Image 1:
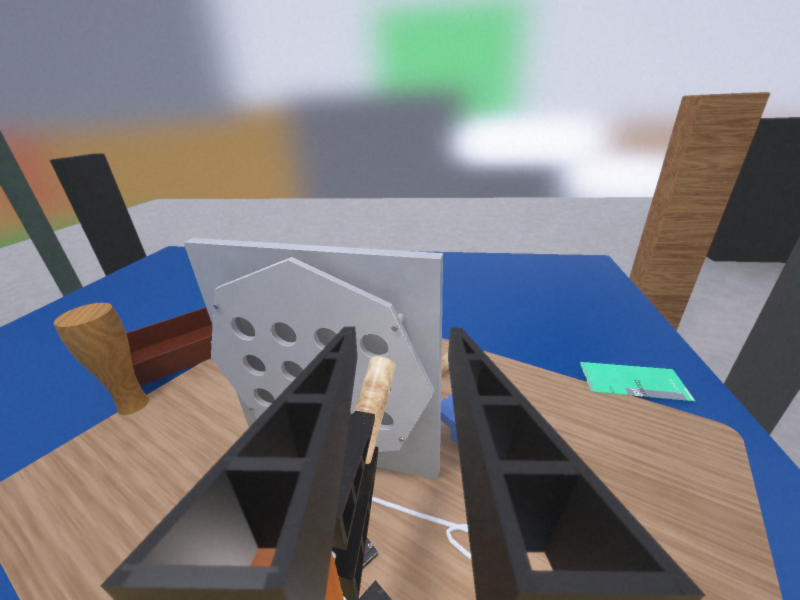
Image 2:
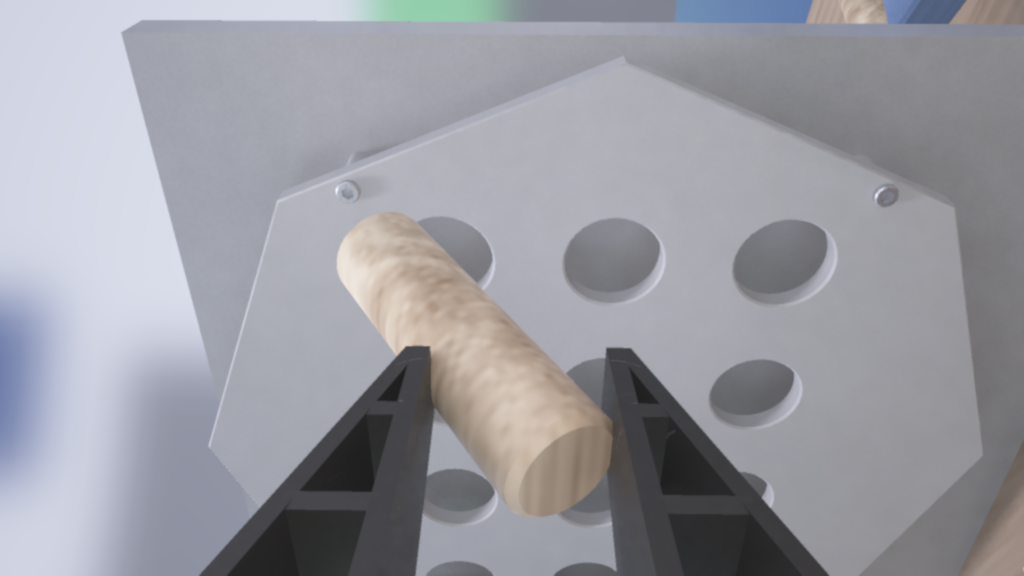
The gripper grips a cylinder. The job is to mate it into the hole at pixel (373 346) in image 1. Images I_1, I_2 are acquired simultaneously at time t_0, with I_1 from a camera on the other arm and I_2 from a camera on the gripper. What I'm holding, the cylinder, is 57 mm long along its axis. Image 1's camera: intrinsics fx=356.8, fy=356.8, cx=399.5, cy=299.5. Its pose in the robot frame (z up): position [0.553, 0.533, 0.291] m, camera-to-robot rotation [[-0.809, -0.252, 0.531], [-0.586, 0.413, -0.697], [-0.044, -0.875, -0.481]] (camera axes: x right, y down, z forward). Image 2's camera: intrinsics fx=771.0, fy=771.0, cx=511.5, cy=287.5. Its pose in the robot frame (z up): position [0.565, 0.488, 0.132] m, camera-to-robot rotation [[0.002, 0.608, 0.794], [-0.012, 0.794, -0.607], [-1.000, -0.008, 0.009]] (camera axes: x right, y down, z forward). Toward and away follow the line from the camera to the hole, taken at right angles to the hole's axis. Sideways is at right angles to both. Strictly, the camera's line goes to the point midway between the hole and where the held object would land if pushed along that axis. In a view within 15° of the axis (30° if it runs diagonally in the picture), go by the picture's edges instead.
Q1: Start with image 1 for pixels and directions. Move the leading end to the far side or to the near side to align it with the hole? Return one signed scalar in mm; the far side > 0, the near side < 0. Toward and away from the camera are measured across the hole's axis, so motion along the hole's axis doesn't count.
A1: 14.2

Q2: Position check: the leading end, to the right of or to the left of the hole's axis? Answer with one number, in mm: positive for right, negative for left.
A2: 9.9

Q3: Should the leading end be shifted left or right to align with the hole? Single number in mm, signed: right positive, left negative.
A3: -9.9

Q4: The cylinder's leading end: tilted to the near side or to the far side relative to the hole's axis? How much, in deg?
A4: Near side, 30°

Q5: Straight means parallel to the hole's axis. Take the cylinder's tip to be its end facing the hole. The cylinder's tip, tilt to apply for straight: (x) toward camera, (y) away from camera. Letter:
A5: y

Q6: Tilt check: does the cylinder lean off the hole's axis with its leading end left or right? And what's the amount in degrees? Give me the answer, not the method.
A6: Left, 12°

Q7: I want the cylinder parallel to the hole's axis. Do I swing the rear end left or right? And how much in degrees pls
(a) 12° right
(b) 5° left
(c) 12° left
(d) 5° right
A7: c
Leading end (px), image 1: (383, 360)
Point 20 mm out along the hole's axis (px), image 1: (363, 365)
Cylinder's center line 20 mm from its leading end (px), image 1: (374, 392)
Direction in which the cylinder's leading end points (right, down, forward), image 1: [0.25, -0.86, 0.45]
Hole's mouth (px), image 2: (443, 262)
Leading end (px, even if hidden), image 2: (379, 251)
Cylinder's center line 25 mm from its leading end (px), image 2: (446, 329)
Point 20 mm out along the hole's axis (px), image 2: (434, 317)
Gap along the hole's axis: 22.4 mm
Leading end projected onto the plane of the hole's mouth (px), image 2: (397, 194)
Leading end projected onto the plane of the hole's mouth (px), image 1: (394, 339)

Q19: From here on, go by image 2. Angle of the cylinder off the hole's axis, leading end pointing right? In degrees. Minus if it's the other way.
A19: -31

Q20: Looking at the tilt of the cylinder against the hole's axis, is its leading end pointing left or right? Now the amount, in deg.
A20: Left, 31°
